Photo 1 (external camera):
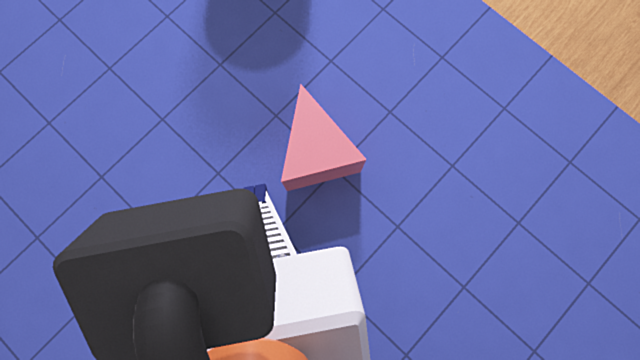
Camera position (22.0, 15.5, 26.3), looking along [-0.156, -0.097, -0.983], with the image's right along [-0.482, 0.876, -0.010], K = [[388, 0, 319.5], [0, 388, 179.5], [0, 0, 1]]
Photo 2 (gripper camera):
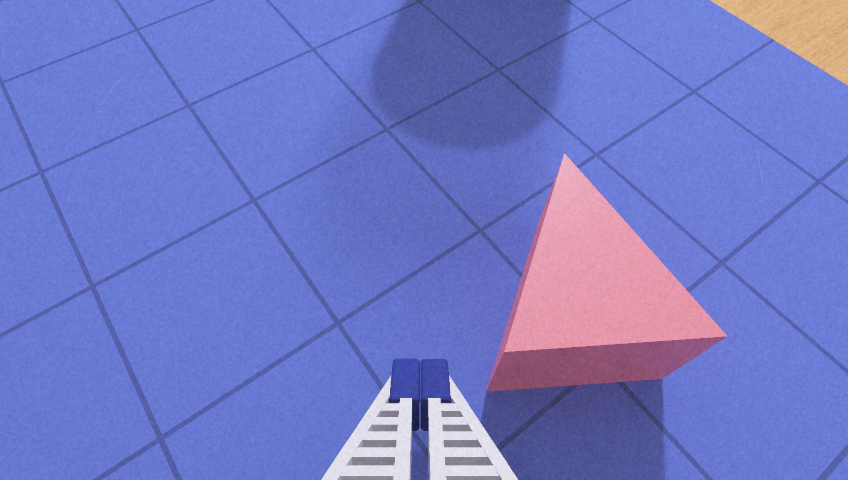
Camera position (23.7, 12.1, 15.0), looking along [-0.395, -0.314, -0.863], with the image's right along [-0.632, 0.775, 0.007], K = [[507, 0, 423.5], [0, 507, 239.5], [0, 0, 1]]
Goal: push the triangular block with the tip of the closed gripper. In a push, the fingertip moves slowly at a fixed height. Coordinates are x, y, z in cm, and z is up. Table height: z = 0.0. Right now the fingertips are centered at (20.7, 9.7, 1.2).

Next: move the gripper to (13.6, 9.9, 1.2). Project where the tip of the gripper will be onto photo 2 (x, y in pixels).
(562, 210)

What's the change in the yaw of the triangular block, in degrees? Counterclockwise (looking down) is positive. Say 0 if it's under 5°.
-33

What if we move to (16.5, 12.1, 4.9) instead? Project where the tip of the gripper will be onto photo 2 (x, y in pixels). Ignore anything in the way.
(616, 253)
